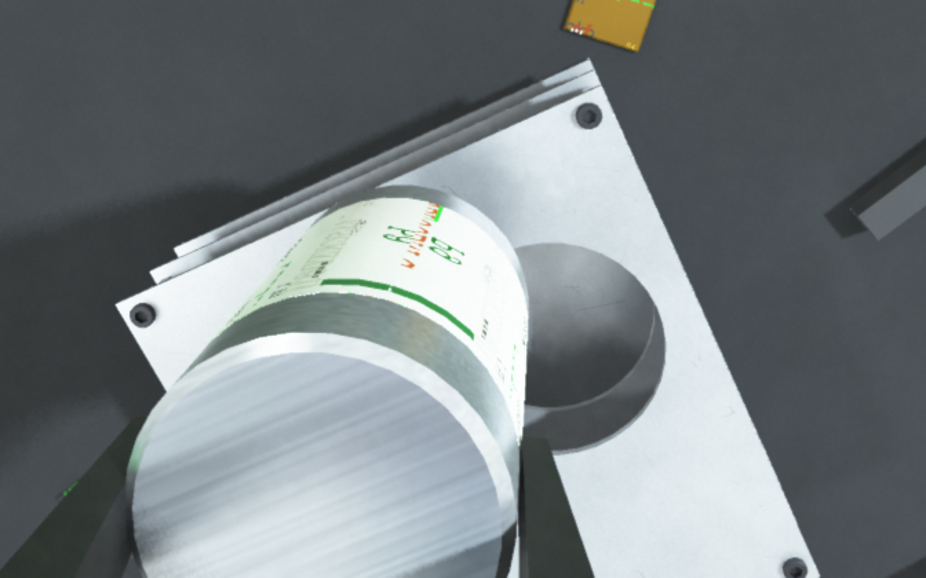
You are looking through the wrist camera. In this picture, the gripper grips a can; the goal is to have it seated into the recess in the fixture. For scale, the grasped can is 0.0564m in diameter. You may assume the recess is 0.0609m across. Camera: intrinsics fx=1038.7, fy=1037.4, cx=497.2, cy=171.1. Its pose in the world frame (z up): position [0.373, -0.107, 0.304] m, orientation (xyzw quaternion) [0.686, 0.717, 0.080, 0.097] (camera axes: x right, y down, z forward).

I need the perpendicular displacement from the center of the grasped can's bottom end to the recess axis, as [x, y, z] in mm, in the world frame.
[24.3, 35.2, 0.0]

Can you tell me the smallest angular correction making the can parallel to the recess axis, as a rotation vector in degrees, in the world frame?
[-1, 2, 0]

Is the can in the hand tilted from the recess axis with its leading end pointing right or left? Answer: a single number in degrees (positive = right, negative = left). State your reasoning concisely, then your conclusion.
Leading end at (406, 301)
50 mm back along its center line: (370, 391)
If it were straight, that would be at (375, 401)
The difference has a component of 5.9 px left
At about 5.43 px/mm, that's 5.9 / 5.43 = 1.1 mm
Its rear end leans asin(1.1 / 50) = 1° that way, so its leading end points right
=> 1

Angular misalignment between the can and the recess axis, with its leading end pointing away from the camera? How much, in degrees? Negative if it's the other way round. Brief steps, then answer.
Leading end at (406, 301)
50 mm back along its center line: (370, 391)
If it were straight, that would be at (375, 401)
The difference has a component of 9.7 px toward the camera
At about 4.94 px/mm, that's 9.7 / 4.94 = 2.0 mm
Its rear end leans asin(2.0 / 50) = 2° that way, so its leading end points away from the camera
=> 2

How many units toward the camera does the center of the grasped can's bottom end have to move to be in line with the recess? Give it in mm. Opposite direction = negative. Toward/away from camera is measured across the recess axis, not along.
-22.1

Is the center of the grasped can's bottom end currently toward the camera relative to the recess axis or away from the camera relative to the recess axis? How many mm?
toward, 22.1 mm
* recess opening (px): (550, 351)
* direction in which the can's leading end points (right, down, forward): [0.05, -0.21, 0.98]
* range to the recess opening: 27.9 cm

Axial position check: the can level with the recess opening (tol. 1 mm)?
no
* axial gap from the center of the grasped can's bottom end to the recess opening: 30.6 mm
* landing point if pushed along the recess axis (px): (420, 258)
